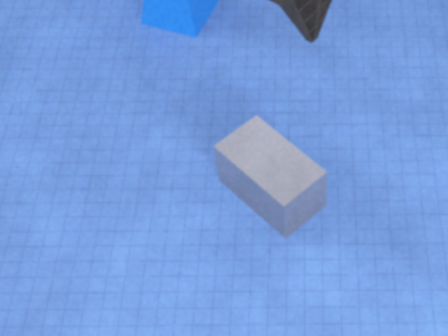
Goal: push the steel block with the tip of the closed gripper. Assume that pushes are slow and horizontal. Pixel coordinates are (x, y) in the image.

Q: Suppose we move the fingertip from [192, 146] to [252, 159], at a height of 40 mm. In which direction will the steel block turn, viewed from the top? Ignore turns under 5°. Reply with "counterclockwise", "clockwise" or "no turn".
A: no turn
